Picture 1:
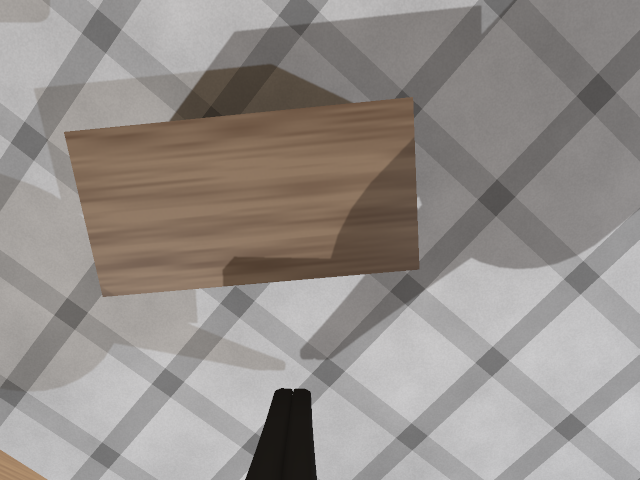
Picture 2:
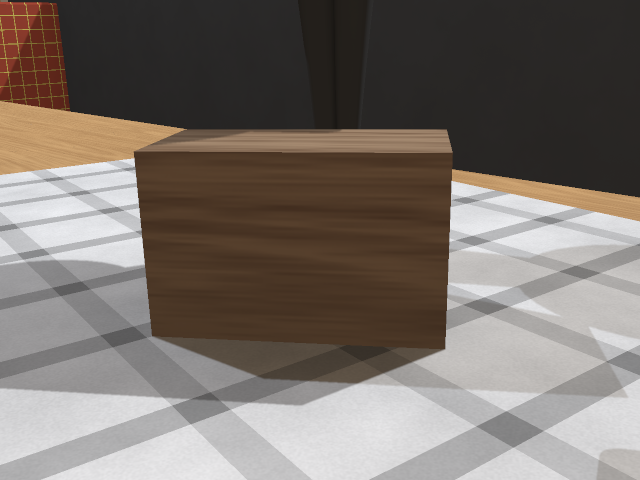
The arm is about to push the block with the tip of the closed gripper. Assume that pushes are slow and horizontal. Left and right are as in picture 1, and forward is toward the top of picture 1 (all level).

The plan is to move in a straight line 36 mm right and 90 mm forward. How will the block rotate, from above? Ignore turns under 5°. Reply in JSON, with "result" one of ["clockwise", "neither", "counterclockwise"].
{"result": "counterclockwise"}

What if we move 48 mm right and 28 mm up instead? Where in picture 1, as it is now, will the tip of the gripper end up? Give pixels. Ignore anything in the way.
(437, 446)
